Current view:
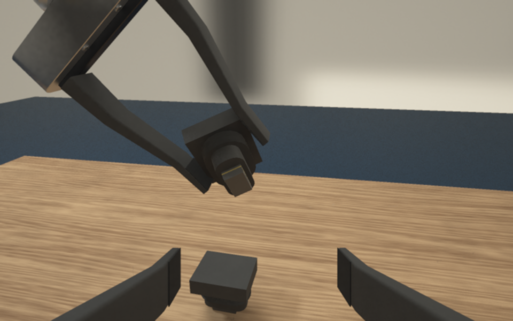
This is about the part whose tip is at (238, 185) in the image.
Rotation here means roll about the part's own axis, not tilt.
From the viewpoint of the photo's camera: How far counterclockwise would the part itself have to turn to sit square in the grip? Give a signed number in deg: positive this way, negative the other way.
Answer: 23
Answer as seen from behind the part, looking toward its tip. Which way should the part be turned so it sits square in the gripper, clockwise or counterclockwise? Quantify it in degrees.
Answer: 23° clockwise
